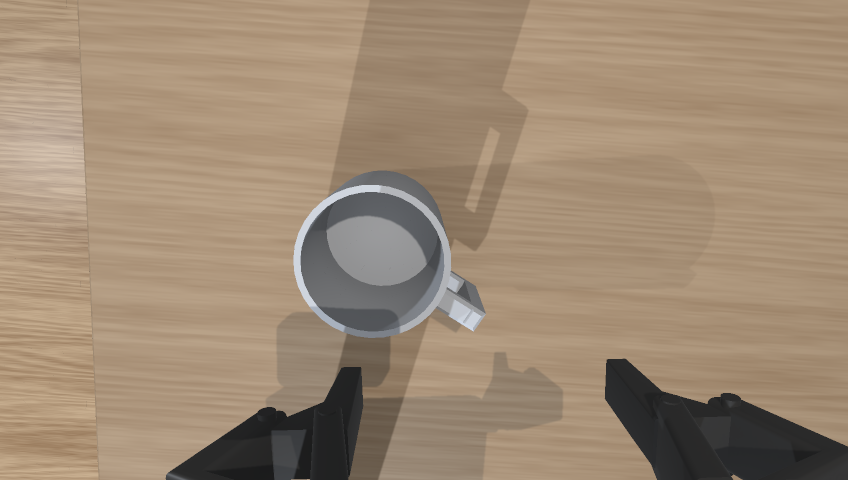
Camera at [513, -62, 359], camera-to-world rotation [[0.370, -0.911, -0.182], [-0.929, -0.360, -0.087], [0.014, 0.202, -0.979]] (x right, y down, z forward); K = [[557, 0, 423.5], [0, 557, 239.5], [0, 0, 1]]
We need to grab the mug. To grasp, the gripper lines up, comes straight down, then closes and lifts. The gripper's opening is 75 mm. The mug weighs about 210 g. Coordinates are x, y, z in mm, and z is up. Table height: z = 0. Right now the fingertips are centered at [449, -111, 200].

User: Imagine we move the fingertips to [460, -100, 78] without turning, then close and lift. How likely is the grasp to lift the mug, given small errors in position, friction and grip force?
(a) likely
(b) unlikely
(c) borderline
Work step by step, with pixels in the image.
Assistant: Open fingertips: [372, 253] and [517, 248]
Their height above the table: 78 mm
Way in: clear.
The fingers overlap it by 9 mm from their tips.
Width at the pads: 4 mm
Once gripped, the pads press on it about 5° from head-on.
Weight: about 210 g
Center of mass: [387, 248], 33 mm horizontally from the middle of where it's gripped
The pads can hold that.
Answer: a

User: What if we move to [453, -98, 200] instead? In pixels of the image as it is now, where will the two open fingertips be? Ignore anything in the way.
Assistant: [327, 362] and [574, 354]

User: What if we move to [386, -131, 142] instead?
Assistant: [367, 466] and [540, 460]

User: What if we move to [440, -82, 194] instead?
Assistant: [268, 370] and [505, 363]

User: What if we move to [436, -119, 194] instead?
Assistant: [375, 419] and [606, 412]

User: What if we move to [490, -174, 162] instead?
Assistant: [572, 302] and [773, 296]

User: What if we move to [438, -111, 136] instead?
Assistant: [367, 339] and [544, 334]

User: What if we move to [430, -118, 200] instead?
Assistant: [364, 446] and [601, 438]
